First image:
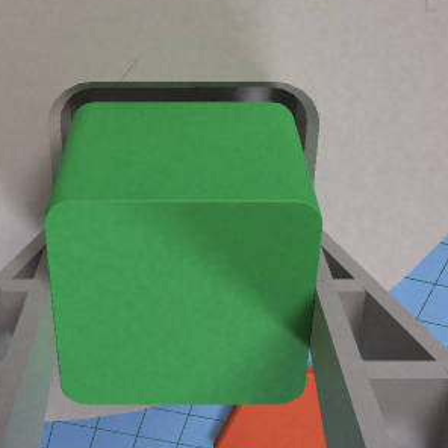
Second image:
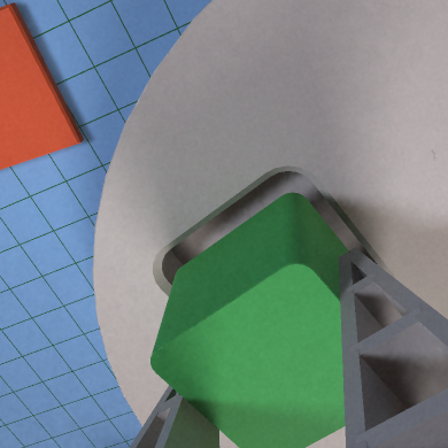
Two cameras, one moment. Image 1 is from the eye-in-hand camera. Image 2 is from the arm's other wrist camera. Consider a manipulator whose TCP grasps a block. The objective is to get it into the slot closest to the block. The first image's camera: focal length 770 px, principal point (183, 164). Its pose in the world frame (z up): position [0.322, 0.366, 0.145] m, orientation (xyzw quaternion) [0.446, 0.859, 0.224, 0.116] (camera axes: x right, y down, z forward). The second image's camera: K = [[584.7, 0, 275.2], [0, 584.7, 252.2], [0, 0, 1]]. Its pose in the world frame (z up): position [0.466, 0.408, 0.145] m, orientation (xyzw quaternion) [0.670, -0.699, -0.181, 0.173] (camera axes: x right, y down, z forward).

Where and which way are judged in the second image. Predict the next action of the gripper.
It's lined up and straight, so guide it straight in.
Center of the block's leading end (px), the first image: (183, 197)
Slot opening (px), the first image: (183, 200)
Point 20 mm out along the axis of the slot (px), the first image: (183, 262)
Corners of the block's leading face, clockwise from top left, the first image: (70, 101), (295, 101), (281, 281), (84, 281)
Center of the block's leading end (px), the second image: (280, 288)
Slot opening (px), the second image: (276, 281)
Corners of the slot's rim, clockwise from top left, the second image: (148, 267), (294, 162), (400, 295), (261, 378)
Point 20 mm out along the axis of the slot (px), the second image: (276, 328)
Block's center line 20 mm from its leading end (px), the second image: (280, 335)
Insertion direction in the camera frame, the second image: [0.00, -0.48, 0.87]
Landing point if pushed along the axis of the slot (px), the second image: (279, 285)
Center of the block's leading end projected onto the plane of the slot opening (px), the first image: (183, 194)
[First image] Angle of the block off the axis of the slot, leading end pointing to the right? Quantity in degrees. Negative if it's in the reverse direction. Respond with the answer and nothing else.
0
